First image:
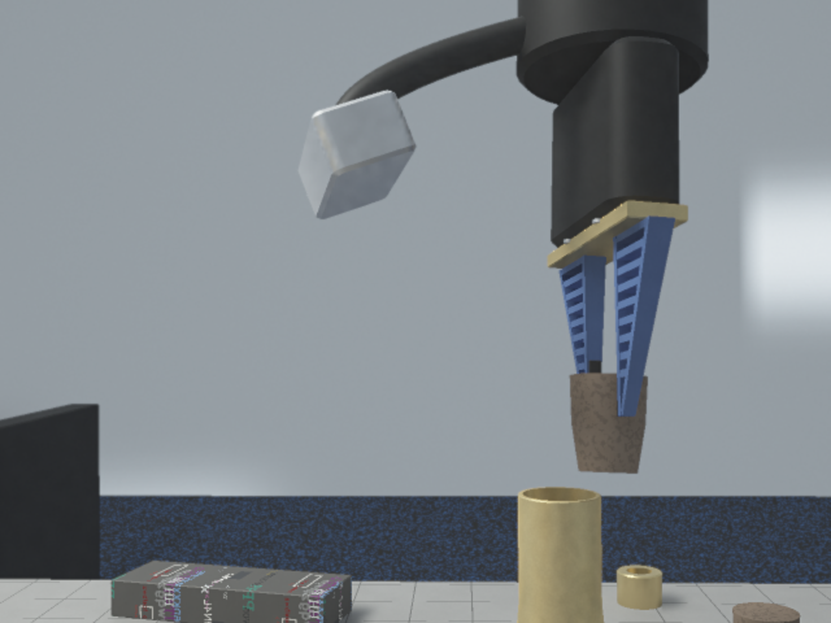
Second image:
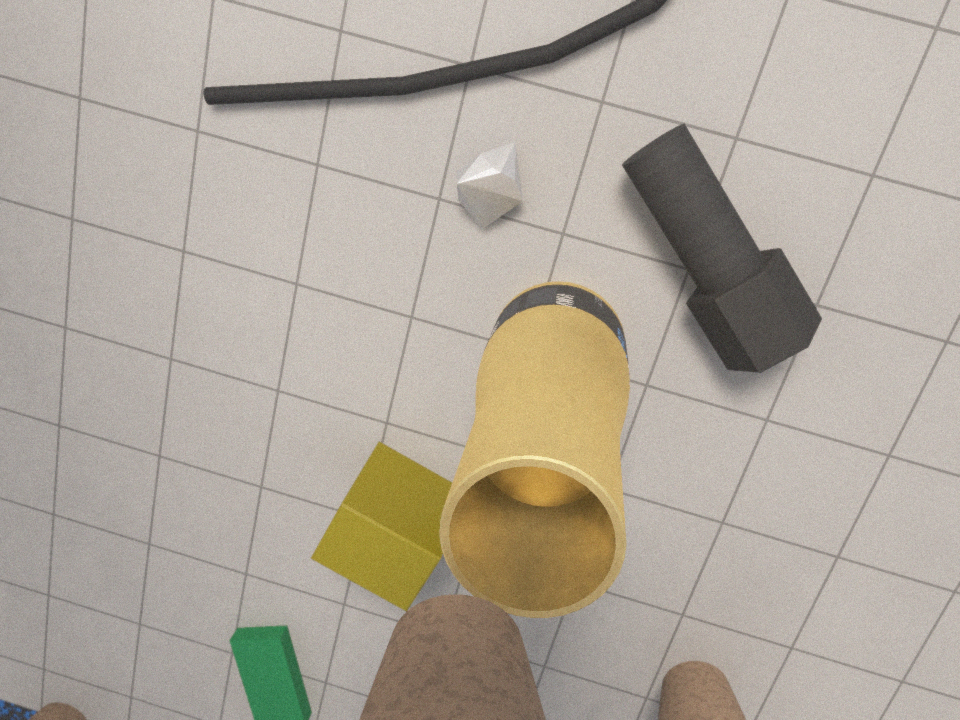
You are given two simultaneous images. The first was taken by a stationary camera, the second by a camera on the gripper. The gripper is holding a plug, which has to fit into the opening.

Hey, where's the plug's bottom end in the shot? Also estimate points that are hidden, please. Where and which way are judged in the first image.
(607, 472)
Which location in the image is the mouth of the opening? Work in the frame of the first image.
(559, 494)
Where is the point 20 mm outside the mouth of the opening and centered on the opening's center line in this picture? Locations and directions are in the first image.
(558, 441)
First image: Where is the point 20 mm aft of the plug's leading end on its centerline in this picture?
(608, 418)
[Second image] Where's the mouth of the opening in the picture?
(531, 541)
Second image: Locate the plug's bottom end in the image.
(456, 646)
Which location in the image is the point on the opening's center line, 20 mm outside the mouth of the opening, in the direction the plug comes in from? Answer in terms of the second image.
(520, 617)
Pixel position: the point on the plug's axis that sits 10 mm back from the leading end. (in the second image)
(454, 695)
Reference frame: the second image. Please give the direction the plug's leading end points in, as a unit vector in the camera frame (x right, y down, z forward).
[0.01, -0.40, 0.92]
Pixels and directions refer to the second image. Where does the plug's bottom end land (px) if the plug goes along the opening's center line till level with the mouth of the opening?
(465, 610)
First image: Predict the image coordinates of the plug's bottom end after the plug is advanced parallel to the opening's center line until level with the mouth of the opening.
(608, 497)
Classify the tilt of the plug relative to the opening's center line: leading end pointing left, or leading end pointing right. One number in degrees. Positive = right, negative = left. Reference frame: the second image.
-8
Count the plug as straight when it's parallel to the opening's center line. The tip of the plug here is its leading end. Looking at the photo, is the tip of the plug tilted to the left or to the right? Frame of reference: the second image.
To the left.
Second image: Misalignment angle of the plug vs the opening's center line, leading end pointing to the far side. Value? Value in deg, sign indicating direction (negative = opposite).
-3
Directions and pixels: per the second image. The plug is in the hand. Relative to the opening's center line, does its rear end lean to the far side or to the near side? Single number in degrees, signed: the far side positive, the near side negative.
+3
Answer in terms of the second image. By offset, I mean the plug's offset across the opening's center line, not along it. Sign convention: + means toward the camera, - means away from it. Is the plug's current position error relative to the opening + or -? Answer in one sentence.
The error is -.
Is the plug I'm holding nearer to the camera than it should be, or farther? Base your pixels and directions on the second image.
It's farther than it should be.
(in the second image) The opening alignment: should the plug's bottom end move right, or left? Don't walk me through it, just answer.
right
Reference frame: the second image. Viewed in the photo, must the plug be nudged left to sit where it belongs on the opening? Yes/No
No
